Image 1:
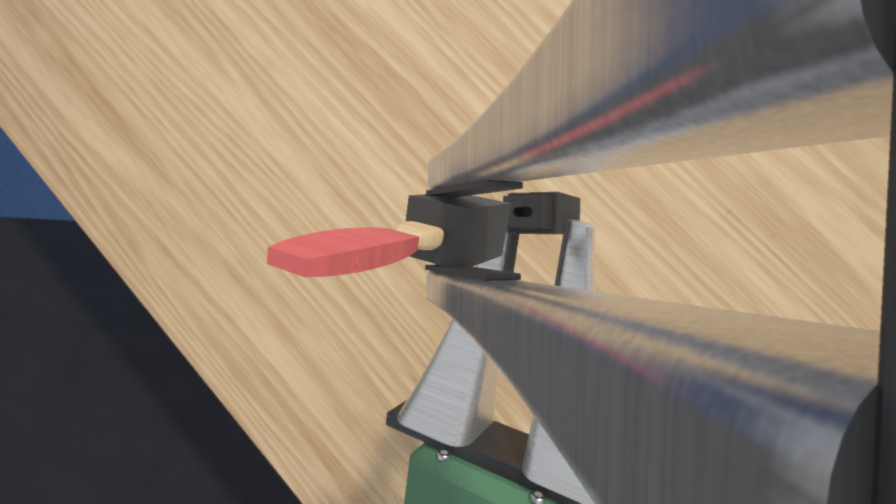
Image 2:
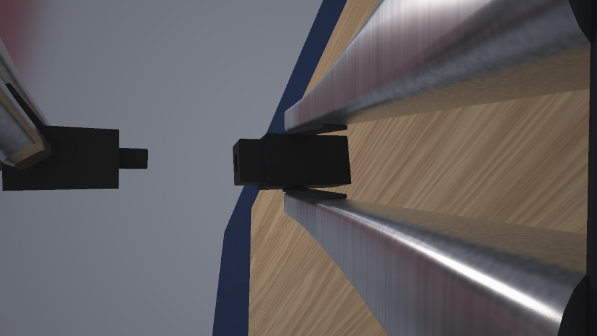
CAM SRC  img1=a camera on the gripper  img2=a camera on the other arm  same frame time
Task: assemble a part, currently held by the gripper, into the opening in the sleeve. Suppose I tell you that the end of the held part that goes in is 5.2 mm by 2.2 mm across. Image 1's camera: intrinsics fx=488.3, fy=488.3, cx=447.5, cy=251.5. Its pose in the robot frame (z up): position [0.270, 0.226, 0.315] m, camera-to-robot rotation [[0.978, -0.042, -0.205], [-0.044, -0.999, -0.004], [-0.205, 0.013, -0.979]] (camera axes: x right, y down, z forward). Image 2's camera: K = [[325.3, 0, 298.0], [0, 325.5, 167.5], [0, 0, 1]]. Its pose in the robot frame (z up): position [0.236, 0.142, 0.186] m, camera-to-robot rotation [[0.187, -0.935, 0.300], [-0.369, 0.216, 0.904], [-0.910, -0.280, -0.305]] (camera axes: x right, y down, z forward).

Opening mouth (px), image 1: [522, 211]
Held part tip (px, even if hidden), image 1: [490, 221]
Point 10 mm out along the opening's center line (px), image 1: [509, 210]
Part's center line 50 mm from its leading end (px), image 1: [359, 247]
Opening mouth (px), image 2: [236, 163]
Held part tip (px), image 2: [147, 158]
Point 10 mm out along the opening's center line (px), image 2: [201, 163]
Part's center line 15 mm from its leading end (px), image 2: [78, 157]
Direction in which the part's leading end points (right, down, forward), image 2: [0.88, 0.01, 0.48]
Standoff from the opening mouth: 23.8 mm
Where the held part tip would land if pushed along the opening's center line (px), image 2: [238, 159]
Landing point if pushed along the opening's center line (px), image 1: [524, 223]

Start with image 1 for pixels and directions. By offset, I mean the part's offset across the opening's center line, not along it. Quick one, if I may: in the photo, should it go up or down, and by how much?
Up, 3.3 mm

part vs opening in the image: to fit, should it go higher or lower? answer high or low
high

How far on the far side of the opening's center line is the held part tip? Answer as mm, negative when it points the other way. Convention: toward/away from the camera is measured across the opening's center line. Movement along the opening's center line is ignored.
-1.0

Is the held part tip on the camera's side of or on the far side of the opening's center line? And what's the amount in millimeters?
Camera's side, 1.0 mm

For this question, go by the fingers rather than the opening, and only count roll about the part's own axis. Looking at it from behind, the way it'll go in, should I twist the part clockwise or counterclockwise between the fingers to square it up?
counterclockwise

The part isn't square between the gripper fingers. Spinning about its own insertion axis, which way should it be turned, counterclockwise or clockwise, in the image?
counterclockwise

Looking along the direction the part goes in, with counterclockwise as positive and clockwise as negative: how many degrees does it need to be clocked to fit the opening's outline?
12°

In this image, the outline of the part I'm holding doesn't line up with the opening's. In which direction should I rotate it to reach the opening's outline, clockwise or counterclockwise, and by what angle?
Counterclockwise, 12°.

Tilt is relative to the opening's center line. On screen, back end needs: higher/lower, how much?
Higher, 6°

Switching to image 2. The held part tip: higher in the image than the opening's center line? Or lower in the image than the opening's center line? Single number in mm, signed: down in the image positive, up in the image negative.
-1.2

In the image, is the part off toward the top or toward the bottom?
Top

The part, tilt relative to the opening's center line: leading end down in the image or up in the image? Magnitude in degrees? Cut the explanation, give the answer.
Down, 1 degree

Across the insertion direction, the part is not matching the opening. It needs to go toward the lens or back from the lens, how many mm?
Back from the lens, 3.3 mm.

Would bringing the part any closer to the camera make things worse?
Yes
